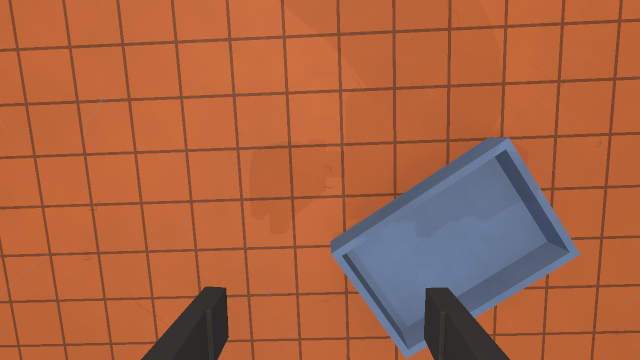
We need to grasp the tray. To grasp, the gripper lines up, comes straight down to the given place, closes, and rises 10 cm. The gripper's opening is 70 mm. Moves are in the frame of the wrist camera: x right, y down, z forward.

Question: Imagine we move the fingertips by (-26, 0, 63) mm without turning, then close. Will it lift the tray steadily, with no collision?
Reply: No
